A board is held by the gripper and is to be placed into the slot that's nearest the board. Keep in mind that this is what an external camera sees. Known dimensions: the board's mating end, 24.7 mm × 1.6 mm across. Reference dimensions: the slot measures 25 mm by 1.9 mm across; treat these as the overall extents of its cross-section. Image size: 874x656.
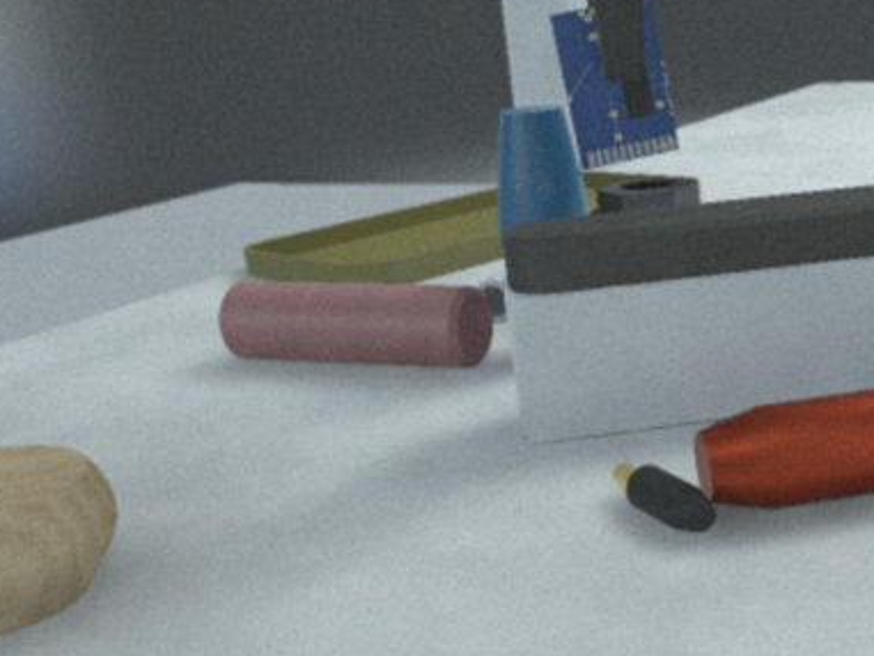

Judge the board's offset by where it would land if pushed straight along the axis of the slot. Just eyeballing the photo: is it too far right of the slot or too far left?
It's too far left.
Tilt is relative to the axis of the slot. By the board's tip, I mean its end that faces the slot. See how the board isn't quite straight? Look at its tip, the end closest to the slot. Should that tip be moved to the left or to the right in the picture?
Left
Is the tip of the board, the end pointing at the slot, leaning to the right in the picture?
Yes
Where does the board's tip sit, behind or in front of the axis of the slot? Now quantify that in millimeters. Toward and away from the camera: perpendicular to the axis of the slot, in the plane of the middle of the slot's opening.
Unclear from this view: somewhere between 9.0 mm in front and 5.0 mm behind. I'd look again from closer, or from another side.
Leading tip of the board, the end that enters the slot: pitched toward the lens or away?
Away
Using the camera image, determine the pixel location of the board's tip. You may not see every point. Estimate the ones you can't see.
(630, 159)
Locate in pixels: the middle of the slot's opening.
(644, 216)
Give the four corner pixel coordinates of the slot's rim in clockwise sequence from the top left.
(595, 221), (691, 210), (693, 211), (596, 222)
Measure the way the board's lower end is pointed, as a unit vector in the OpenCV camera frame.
[0.17, 0.90, 0.41]
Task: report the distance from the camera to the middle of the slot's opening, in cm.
36.2 cm
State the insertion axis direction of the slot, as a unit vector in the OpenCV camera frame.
[0.07, 0.94, 0.33]
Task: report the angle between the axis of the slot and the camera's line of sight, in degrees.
80°
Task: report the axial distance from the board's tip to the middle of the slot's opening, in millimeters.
15.3 mm
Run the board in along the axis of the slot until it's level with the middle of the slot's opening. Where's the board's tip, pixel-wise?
(636, 220)
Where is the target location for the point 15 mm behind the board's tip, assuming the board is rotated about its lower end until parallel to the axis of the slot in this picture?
(625, 97)
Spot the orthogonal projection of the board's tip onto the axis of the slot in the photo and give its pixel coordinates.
(639, 155)
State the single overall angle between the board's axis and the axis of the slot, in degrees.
8°
